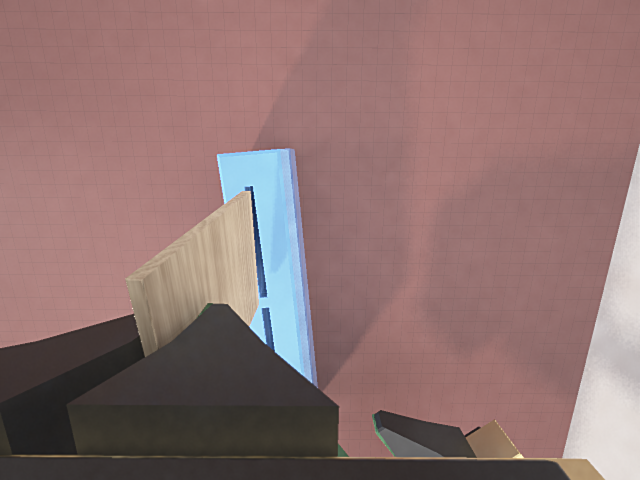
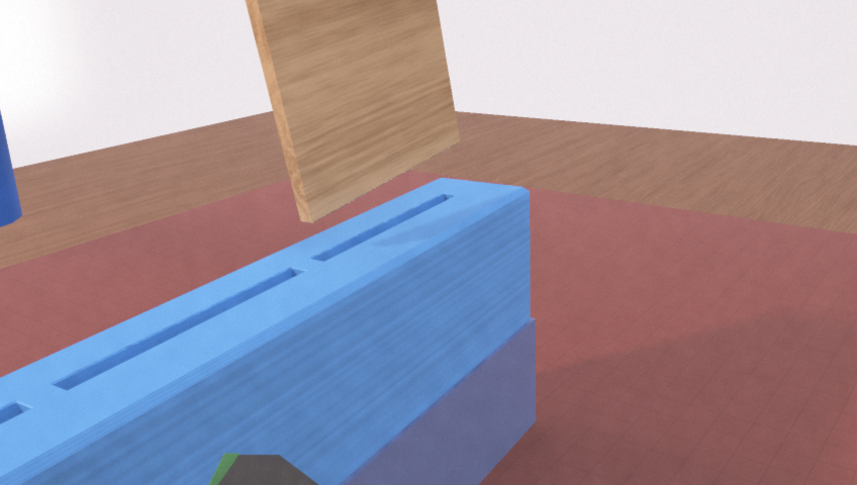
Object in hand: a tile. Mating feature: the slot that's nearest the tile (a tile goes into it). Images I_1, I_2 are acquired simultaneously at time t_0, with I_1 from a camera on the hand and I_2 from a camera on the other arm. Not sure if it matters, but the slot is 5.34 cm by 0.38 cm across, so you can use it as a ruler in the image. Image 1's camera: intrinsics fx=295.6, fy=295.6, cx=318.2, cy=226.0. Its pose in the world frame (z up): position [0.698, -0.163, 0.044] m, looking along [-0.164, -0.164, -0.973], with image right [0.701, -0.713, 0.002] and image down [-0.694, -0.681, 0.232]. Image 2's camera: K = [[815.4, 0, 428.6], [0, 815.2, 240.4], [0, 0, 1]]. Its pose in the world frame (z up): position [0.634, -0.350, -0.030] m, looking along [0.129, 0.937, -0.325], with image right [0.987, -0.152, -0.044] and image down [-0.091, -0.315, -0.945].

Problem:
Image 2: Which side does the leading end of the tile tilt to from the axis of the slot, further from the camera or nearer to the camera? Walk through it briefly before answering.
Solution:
If it were straight, the tile would be seen about 76° from end-on
It's seen about 73° from end-on
Its back end leans 76 - 73 = 3° nearer to the camera, so its leading end points further from the camera
Answer: Further
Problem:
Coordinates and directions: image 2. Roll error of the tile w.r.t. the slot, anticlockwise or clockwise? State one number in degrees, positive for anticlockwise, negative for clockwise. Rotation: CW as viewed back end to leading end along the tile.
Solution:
-5
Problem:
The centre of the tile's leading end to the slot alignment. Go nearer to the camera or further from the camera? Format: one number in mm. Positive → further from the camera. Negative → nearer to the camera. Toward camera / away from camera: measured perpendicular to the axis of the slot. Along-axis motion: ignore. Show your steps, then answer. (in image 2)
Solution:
Image 2: leading end at (388, 178), slot at (391, 223)
Image 1: leading end at (251, 251), slot at (256, 244)
Let g be the gap along the axis, d the offset away from image 2's camera, and s the offset to the right in image 2
s ≈ 0.0 mm
In image 2 it looks 10.2 mm out along the axis: 0.95 g + 0.3 d = 10.2
In image 1 it looks 0.0 mm across the axis (right is positive): -0.97 d + 0.24 s = 0.0
Solving: g = 10.7 mm, d = 0.0 mm
Answer: 0.0
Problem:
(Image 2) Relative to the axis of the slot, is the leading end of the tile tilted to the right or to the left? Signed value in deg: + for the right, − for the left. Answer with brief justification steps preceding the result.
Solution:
Leading end at (388, 178)
30 mm back along its center line: (361, 45)
If it were straight, that would be at (379, 42)
The difference has a component of 18.8 px to the left
At about 4.69 px/mm, that's 18.8 / 4.69 = 4.0 mm
Its back end leans asin(4.0 / 30) = 8° that way, so its leading end points to the right
Answer: 8
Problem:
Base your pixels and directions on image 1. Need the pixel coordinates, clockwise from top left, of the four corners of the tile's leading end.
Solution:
(242, 190), (250, 190), (259, 304), (252, 303)
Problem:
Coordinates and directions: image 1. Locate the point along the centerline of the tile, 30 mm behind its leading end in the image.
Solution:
(225, 290)
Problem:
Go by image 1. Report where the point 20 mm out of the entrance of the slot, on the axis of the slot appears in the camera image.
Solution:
(246, 259)
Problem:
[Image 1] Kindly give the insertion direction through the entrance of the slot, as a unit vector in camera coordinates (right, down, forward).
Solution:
[0.00, -0.23, 0.97]
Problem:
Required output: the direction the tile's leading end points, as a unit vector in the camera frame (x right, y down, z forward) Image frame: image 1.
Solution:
[0.07, -0.35, 0.94]
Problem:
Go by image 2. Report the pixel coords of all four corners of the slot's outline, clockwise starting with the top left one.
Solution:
(309, 258), (443, 193), (456, 194), (324, 261)
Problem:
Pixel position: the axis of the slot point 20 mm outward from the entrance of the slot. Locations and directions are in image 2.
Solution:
(385, 137)
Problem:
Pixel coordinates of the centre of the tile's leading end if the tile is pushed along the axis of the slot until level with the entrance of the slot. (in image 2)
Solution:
(391, 223)
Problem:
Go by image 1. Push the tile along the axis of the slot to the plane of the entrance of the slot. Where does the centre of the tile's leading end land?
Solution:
(256, 244)
